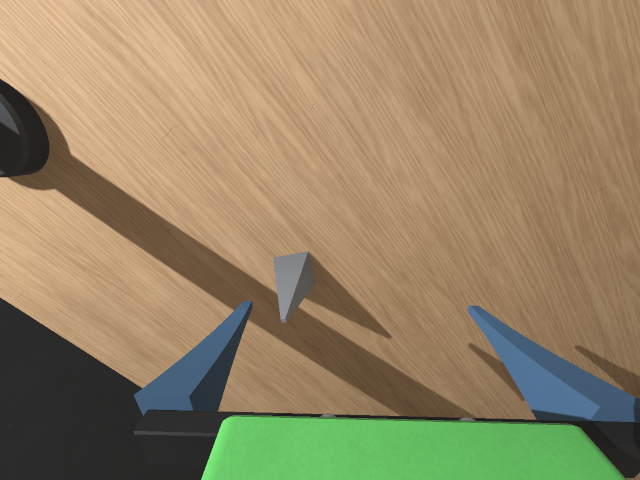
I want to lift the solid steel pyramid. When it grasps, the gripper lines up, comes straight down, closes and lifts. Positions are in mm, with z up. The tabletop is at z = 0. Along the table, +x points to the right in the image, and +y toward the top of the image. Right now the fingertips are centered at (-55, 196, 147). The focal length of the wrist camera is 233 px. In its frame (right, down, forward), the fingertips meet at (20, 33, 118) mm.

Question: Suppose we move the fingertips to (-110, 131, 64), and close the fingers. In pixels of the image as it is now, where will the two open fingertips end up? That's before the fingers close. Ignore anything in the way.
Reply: (227, 302) and (342, 305)

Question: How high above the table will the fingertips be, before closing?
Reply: 64 mm

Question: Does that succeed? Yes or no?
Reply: Yes
